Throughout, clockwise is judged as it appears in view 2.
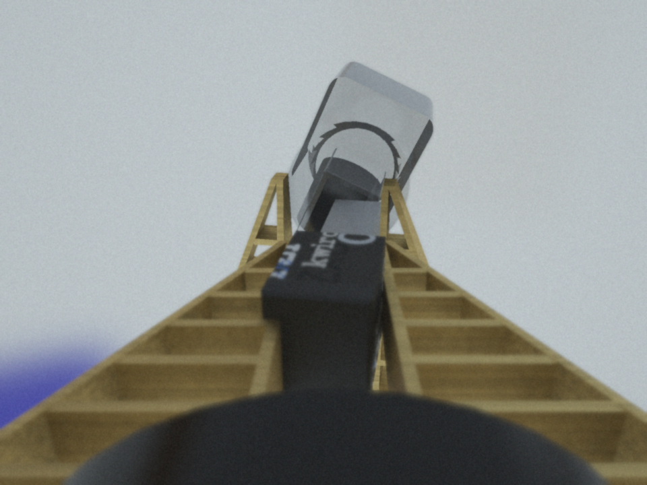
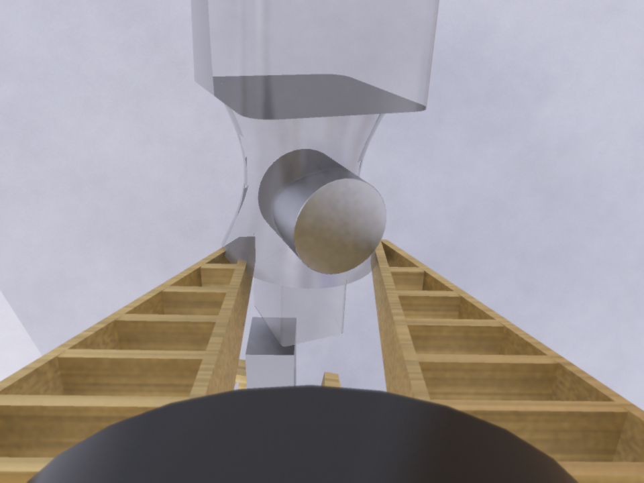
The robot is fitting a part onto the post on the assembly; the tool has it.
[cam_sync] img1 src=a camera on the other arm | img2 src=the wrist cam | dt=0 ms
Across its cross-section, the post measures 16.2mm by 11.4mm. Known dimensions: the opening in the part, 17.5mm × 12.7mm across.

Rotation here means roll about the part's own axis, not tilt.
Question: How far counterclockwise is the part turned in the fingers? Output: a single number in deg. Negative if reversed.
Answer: 24
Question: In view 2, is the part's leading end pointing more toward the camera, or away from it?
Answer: Away
